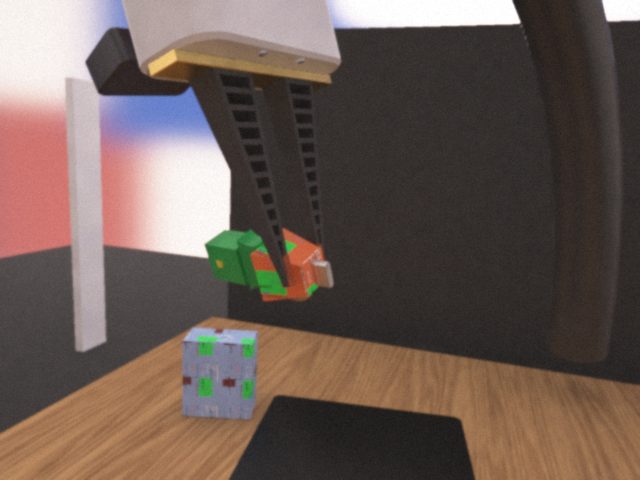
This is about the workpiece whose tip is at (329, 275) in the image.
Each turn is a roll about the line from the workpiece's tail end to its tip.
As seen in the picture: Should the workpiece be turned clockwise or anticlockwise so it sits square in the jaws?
Clockwise
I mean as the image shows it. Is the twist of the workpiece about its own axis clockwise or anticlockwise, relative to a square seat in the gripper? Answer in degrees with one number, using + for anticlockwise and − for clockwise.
18.6
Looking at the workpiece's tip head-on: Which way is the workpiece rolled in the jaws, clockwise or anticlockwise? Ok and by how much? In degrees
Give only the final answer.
Anticlockwise, 18.6°
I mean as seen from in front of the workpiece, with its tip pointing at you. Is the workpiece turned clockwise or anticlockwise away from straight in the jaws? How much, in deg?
Anticlockwise, 18.6°
